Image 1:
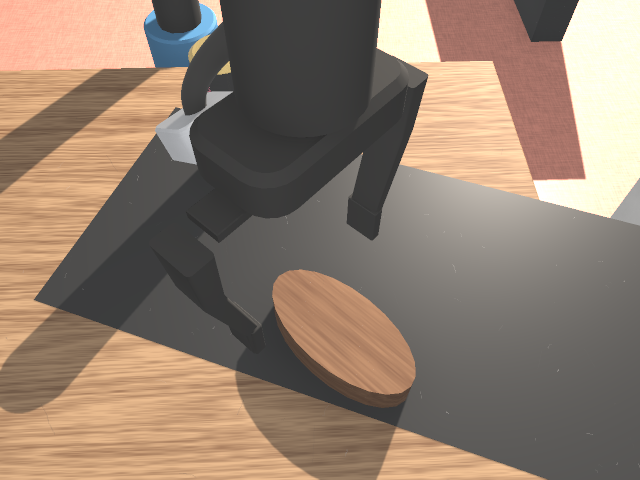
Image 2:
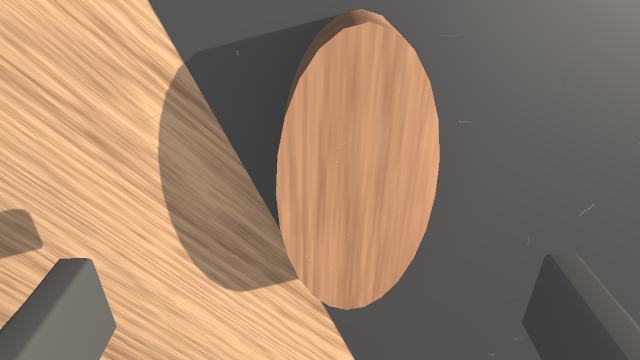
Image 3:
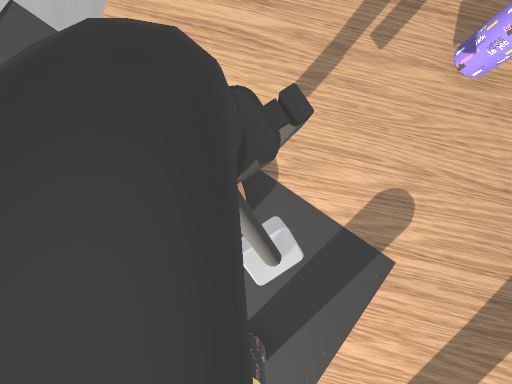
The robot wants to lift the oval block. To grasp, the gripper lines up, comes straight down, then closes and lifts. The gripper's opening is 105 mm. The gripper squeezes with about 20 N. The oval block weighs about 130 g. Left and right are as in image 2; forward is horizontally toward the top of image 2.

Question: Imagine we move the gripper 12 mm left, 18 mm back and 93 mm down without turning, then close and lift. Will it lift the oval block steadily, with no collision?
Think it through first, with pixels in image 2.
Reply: Open fingertips: [177, 173] and [404, 171]
Their height above the table: 11 mm
Way in: a finger hits the oval block at [411, 215].
Answer: No.
